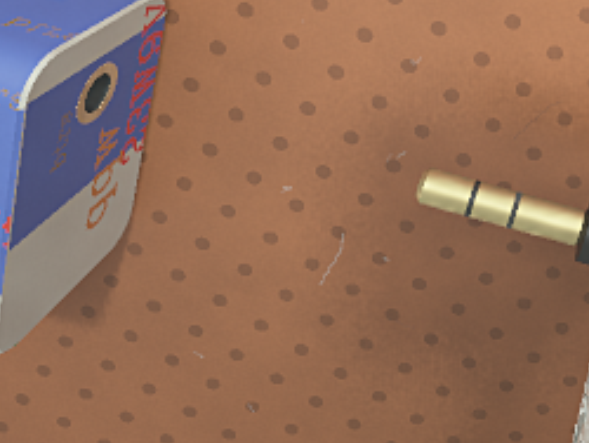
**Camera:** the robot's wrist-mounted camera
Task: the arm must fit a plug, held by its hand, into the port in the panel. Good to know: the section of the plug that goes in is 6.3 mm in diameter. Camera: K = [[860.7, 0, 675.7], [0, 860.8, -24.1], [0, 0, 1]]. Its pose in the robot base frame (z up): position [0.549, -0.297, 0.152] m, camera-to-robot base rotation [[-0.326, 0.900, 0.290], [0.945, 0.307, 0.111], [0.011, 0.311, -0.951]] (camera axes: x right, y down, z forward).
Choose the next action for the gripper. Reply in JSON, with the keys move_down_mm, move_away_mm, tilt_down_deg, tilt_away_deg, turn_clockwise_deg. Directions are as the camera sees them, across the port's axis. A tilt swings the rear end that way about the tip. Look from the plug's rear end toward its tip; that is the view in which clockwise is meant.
{"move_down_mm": 0.2, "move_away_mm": 0.0, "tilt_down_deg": 0, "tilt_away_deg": -1, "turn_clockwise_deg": 0}

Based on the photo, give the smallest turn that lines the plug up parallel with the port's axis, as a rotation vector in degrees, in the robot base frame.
[1, 0, 0]

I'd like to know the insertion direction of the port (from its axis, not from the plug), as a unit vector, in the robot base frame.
[0.00, -1.00, 0.00]
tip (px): (419, 183)
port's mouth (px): (97, 93)
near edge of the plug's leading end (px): (418, 183)
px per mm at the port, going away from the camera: 2.7
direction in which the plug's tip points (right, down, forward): [-0.95, -0.30, -0.12]
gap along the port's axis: 55 mm
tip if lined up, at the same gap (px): (419, 185)
